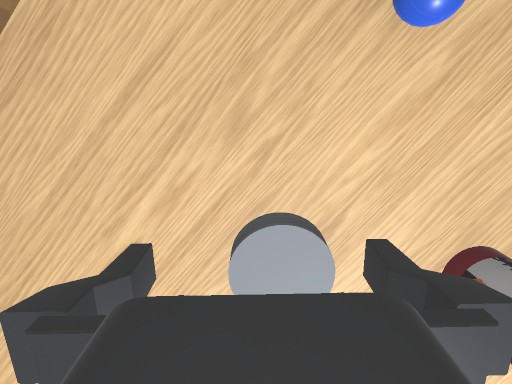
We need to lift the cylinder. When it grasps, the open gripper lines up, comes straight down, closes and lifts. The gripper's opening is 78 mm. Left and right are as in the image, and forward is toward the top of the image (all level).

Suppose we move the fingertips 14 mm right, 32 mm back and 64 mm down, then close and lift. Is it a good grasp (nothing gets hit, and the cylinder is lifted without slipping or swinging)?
Yes
